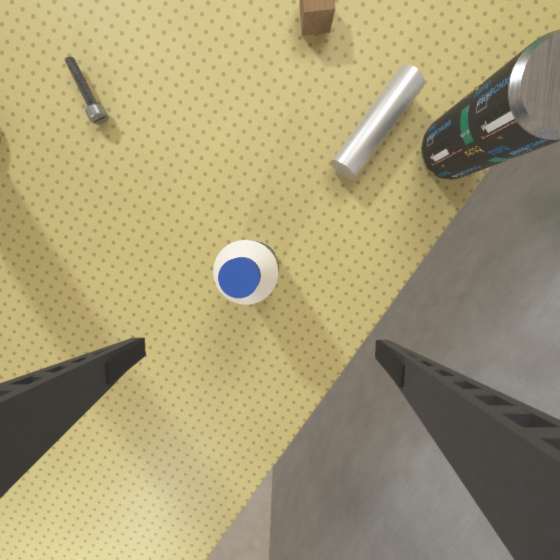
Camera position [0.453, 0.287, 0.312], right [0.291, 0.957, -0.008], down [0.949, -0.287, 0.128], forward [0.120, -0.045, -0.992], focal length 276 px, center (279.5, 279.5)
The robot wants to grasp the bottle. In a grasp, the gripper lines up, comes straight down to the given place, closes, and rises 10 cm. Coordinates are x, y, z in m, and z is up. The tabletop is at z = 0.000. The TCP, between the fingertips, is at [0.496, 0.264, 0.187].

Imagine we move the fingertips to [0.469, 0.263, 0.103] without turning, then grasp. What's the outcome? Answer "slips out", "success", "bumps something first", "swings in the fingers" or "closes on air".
success

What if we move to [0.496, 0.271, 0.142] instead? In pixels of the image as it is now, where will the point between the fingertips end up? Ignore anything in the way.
[276, 318]

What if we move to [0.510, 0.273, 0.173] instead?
[287, 356]
